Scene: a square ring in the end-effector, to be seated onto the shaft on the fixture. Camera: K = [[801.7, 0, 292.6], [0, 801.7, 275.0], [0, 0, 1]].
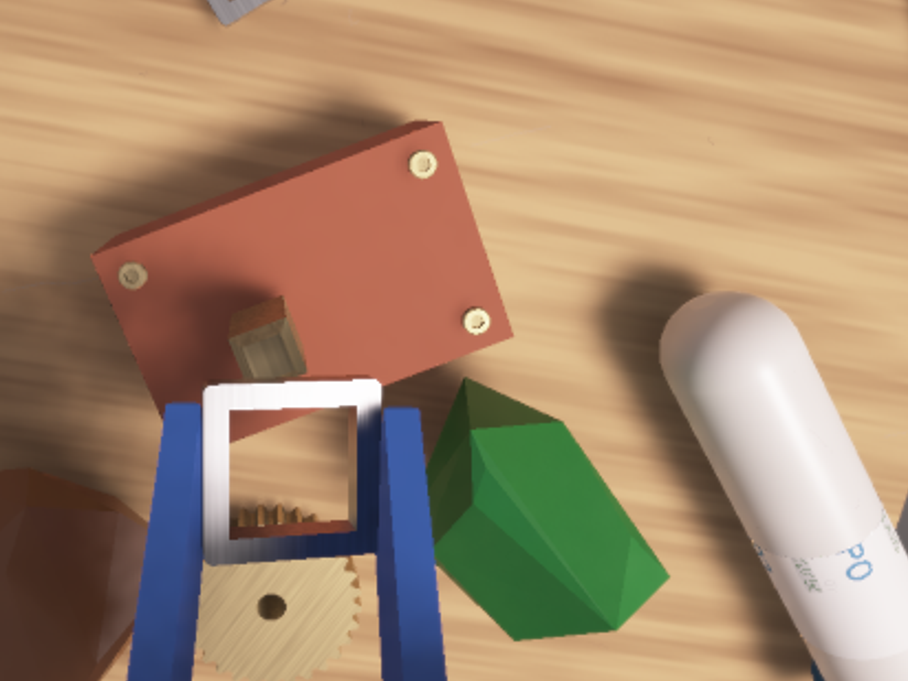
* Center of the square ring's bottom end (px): (288, 462)
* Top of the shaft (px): (268, 359)
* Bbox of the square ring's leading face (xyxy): [200, 373, 372, 553]
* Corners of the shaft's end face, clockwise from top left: (241, 348), (280, 333), (294, 370), (256, 384)
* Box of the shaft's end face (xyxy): [241, 333, 294, 384]
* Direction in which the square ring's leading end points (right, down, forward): [-0.18, -0.05, 0.98]
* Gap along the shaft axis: 15.5 mm
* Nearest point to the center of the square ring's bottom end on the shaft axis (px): (269, 394)
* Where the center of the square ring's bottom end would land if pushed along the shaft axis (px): (284, 419)

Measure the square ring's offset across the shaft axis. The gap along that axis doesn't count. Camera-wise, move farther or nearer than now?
Nearer

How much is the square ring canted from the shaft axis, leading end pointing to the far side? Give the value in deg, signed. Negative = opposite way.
7

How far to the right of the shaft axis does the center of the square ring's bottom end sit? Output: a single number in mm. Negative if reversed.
1.8

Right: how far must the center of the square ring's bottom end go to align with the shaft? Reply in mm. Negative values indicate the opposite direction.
-1.8

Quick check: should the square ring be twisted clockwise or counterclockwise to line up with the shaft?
counterclockwise
